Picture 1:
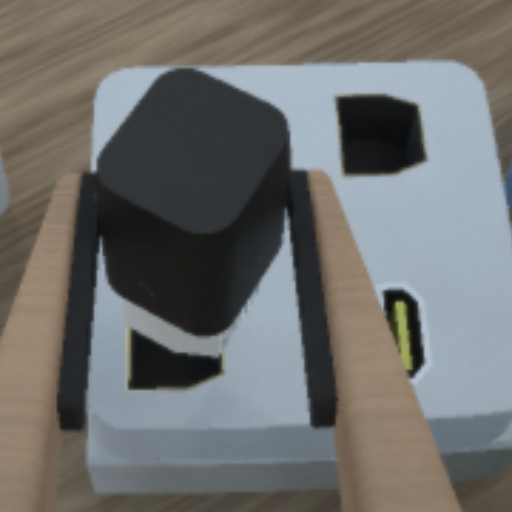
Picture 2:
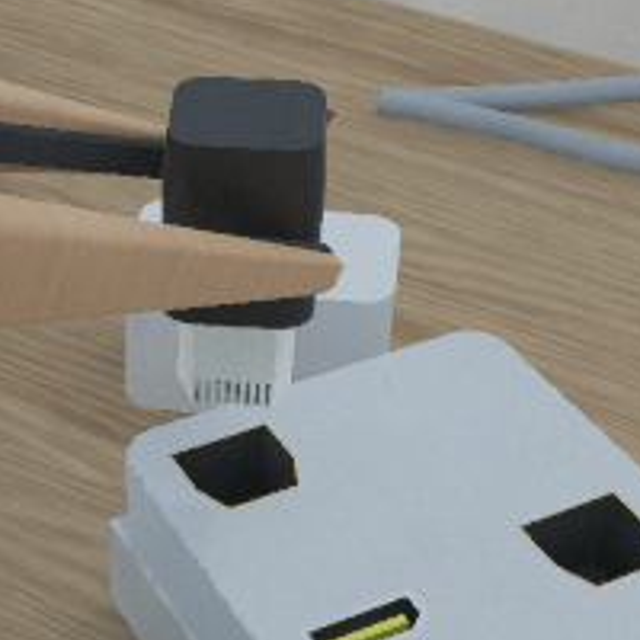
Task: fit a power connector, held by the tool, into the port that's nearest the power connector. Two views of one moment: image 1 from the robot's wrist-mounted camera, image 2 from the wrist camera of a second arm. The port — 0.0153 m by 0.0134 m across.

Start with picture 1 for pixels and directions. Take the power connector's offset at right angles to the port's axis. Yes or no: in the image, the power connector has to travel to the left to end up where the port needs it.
Yes

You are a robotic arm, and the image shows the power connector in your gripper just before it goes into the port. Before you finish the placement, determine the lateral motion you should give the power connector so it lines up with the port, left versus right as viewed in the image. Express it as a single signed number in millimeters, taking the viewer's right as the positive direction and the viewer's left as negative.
-3.0 mm

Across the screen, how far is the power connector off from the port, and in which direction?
3.0 mm to the right

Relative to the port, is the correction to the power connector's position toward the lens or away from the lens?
Away from the lens

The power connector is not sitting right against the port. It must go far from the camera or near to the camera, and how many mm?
Far from the camera, by 3.4 mm.

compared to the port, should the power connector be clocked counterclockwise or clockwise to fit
counterclockwise

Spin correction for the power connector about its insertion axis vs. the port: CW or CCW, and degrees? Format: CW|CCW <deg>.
CCW 32

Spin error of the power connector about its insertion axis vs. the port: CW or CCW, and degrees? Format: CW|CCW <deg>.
CW 32
